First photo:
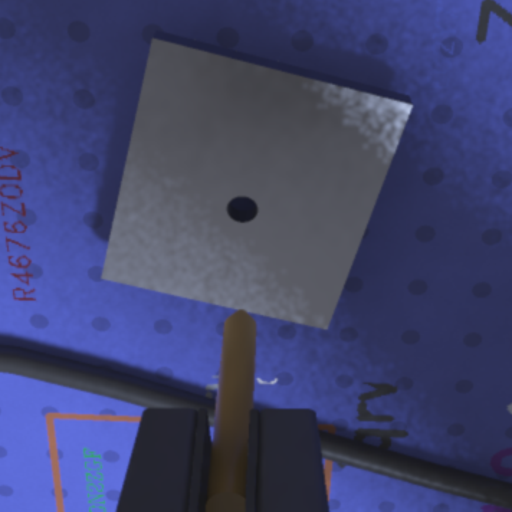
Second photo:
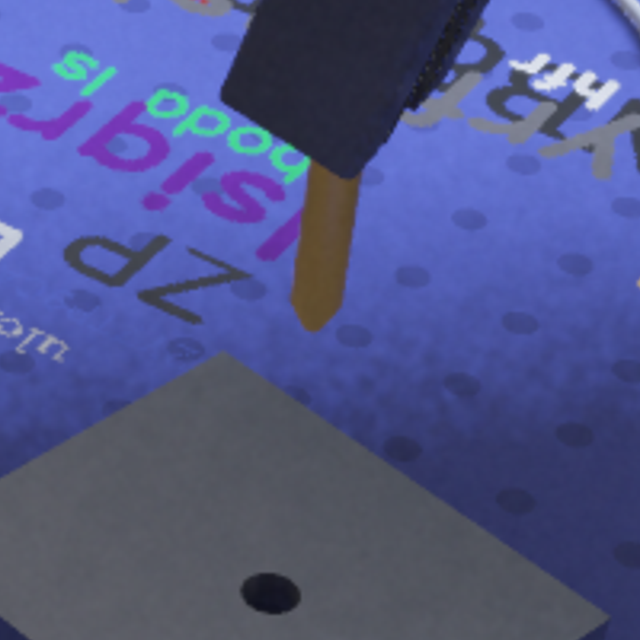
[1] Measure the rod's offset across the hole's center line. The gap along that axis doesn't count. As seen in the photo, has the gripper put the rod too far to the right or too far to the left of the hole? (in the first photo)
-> It has put it too far to the right.

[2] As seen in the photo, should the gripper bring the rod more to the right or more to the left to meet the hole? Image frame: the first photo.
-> It should bring it more to the left.

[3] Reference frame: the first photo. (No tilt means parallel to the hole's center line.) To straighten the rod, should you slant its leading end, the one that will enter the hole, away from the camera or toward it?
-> toward

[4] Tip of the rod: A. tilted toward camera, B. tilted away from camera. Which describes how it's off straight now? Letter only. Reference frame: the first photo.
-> B

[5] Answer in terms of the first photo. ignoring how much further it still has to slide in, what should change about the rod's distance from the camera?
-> make it farther
